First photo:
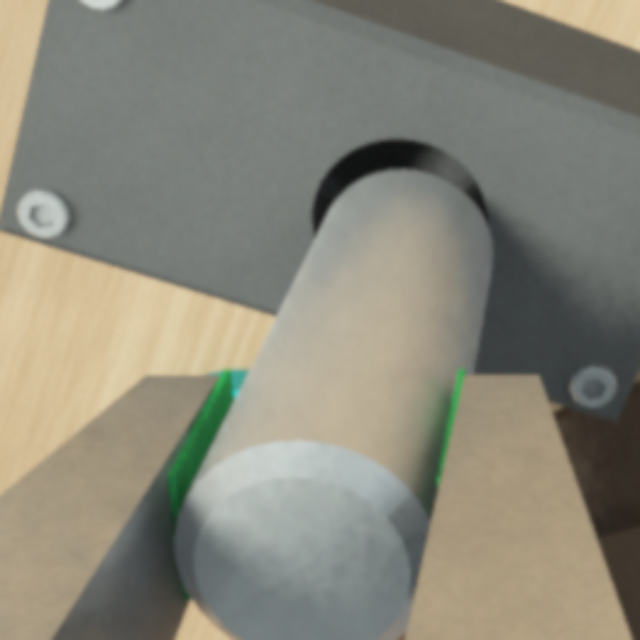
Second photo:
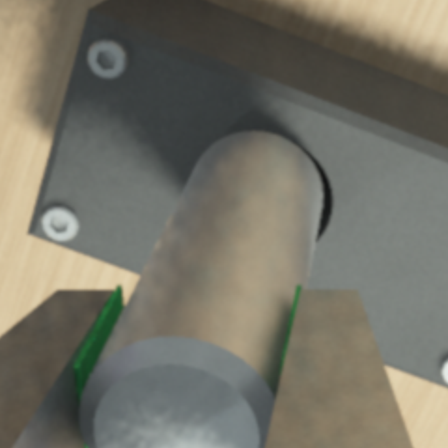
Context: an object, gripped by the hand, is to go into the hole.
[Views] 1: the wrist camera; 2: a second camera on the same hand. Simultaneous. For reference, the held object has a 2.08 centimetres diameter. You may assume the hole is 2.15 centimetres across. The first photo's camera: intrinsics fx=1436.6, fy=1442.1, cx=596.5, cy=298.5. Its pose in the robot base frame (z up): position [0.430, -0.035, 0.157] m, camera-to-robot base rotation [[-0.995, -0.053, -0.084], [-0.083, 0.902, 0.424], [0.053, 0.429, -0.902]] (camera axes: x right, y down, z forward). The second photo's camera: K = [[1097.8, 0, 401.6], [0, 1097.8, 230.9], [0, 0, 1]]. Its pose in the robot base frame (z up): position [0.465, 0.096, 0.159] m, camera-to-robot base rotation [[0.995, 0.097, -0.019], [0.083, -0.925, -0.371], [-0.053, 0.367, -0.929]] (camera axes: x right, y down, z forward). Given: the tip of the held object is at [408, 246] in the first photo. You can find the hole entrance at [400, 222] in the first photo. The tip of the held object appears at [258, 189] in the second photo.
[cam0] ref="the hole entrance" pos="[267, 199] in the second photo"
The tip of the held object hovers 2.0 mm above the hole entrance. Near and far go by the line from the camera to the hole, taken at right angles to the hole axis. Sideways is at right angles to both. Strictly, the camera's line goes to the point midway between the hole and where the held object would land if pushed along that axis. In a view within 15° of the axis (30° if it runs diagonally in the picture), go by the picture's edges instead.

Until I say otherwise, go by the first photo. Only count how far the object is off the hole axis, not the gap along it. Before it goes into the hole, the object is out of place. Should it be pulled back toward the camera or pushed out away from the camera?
Pulled back

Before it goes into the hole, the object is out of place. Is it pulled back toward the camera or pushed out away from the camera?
Pushed out

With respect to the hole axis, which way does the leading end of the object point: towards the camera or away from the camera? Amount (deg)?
Away, 1.2°

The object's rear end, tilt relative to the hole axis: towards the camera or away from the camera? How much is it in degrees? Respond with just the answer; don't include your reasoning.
Towards, 1.2°

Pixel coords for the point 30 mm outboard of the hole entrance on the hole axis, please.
[380, 333]

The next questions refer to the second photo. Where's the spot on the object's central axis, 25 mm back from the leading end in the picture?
[236, 255]

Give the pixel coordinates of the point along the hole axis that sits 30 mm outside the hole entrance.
[230, 274]

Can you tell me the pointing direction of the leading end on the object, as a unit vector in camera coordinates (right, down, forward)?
[0.00, -0.40, 0.92]

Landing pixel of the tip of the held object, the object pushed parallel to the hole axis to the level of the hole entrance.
[260, 185]

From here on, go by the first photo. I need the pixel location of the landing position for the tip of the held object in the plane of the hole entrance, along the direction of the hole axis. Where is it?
[409, 239]

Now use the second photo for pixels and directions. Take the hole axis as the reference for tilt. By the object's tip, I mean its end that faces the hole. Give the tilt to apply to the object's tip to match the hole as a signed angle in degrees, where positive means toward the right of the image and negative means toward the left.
+3.6°

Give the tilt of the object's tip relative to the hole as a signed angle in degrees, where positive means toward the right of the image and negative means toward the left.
-3.6°

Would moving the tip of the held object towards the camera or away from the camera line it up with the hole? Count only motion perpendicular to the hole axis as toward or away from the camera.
Away

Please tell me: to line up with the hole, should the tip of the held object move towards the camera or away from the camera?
Away

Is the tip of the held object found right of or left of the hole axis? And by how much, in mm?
Left, 2.0 mm

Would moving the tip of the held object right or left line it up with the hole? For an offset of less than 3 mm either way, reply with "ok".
ok
